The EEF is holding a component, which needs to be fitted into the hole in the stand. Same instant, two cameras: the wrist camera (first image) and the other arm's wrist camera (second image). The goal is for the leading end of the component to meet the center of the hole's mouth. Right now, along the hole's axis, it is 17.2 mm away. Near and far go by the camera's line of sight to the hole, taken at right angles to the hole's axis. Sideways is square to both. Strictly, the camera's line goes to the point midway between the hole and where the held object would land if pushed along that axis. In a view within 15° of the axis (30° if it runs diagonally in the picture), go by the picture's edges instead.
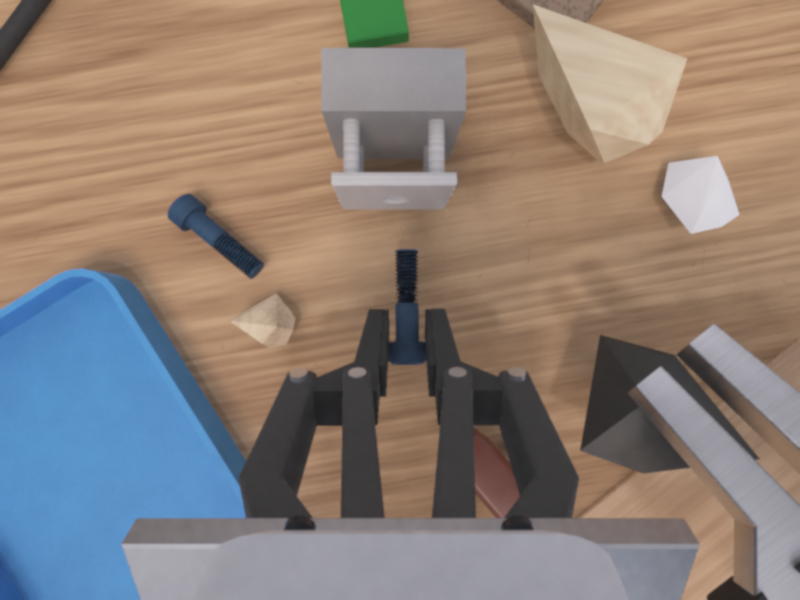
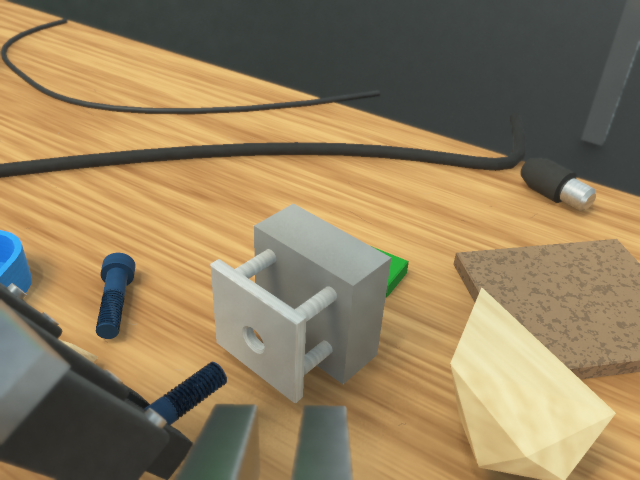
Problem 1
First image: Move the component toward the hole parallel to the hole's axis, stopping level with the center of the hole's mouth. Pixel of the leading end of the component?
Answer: (406, 198)

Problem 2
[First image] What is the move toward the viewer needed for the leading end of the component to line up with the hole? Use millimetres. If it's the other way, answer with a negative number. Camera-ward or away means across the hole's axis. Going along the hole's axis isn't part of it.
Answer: -2

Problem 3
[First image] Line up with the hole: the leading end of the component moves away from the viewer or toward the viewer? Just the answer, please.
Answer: away

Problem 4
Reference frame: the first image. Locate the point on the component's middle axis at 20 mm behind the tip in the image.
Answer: (406, 310)

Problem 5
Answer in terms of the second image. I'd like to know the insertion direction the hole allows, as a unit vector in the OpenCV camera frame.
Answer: [0.67, -0.43, 0.61]

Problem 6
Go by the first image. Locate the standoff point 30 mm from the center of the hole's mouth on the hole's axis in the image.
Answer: (395, 289)

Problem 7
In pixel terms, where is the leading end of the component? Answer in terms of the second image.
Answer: (218, 372)

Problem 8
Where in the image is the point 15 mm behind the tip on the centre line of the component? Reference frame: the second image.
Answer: (177, 402)

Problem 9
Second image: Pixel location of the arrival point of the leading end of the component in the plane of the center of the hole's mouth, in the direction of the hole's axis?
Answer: (261, 341)

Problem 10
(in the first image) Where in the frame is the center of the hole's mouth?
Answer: (395, 200)

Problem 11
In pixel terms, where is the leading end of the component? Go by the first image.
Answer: (406, 250)

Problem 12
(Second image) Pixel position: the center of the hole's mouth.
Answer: (253, 340)

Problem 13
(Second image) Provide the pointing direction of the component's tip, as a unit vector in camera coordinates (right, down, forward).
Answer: [0.67, -0.43, 0.61]

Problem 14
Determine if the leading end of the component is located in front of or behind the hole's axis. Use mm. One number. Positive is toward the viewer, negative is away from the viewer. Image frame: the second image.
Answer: +4

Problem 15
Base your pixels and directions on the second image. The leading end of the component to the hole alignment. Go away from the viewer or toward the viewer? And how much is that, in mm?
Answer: 4 mm away
